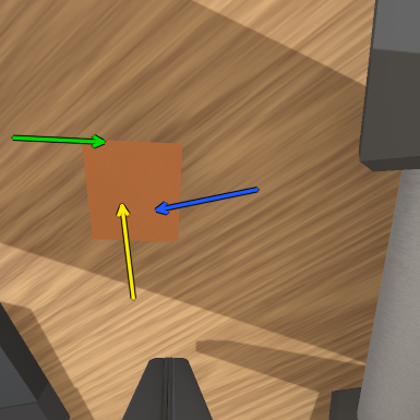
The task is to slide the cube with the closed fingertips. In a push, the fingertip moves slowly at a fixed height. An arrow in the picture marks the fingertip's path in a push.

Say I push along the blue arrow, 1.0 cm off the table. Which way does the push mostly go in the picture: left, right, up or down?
left

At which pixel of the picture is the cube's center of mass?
[139, 190]

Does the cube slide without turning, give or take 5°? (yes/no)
no
